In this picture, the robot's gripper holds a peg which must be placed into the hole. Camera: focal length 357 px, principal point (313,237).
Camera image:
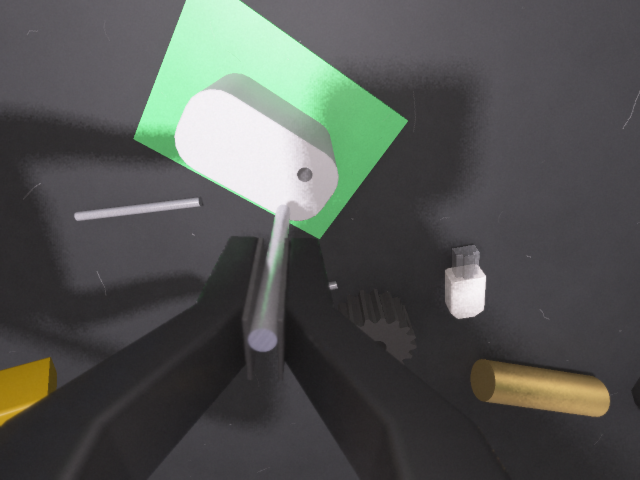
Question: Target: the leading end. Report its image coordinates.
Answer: (283,211)

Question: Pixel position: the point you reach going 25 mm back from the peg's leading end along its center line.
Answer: (278,244)

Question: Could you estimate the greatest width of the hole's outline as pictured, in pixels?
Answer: 15

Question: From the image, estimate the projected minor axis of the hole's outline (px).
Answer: 15

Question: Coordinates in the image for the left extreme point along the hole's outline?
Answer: (297,174)

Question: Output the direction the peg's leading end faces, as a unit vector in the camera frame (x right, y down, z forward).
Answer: [-0.02, -0.40, 0.92]

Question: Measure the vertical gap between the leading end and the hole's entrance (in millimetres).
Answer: 12

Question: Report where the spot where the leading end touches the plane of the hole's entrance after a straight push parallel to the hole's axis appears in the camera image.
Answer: (285,195)

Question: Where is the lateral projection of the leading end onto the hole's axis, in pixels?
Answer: (304,189)

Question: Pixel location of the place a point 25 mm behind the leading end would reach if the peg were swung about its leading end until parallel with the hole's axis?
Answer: (278,255)

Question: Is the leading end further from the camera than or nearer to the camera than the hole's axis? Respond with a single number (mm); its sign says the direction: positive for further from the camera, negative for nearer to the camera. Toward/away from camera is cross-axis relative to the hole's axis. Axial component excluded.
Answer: 8

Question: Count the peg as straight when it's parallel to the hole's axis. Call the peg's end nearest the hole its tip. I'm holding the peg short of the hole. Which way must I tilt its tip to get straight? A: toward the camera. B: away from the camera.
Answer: A

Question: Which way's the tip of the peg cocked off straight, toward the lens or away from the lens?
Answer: Away

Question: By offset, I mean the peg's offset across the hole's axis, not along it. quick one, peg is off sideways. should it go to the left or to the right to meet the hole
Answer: to the right
